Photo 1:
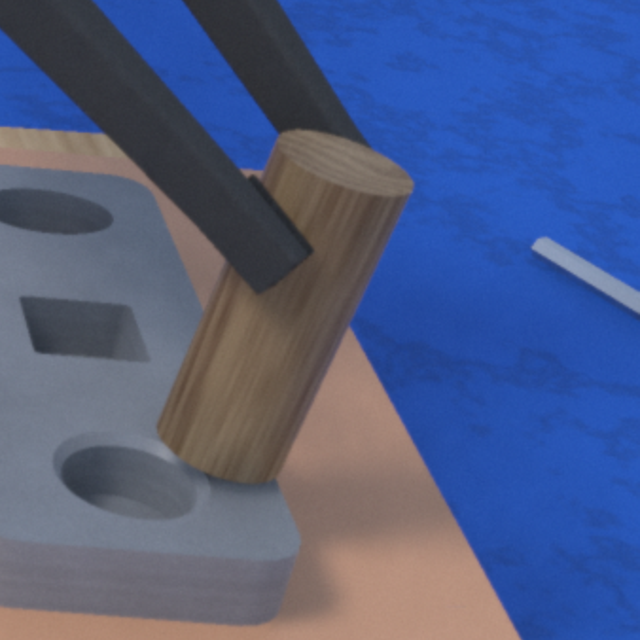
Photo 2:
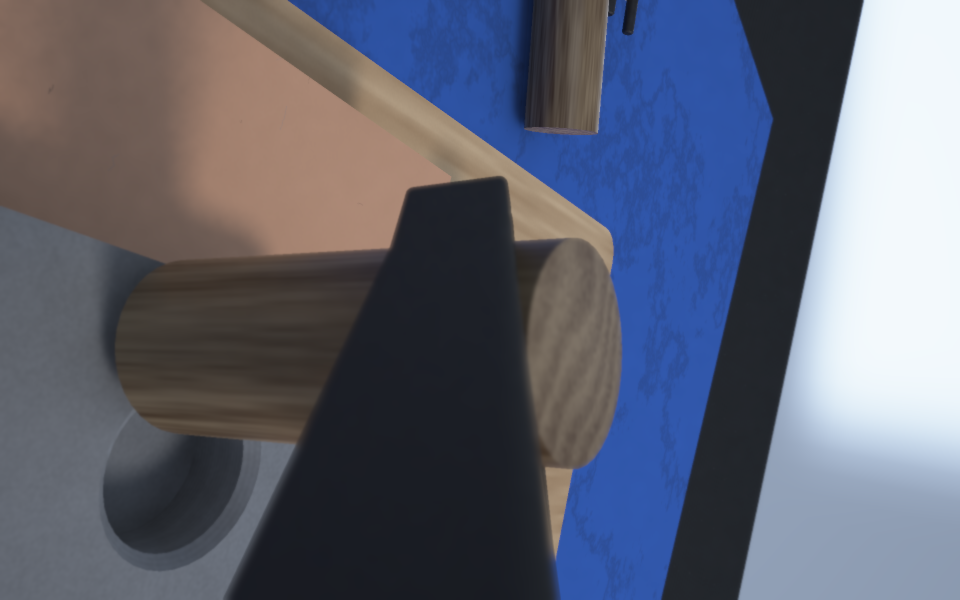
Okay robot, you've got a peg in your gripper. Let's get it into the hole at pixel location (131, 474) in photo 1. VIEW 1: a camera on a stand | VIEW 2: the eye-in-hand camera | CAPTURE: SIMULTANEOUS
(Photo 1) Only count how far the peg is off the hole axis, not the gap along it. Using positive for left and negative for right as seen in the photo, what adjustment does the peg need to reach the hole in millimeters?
+14.3 mm
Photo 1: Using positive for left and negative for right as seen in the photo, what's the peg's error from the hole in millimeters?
-14.3 mm
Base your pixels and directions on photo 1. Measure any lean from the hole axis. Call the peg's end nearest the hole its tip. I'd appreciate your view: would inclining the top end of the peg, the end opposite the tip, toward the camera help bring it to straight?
Yes
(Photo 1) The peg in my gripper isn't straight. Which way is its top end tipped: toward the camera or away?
Away from the camera.
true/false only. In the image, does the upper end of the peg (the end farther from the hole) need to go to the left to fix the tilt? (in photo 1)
true
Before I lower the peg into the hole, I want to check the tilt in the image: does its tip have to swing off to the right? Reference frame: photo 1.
Yes
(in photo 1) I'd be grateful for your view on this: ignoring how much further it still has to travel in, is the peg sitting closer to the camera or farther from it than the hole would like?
farther
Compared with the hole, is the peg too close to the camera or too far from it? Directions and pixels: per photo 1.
Too far
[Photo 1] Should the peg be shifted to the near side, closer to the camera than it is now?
Yes
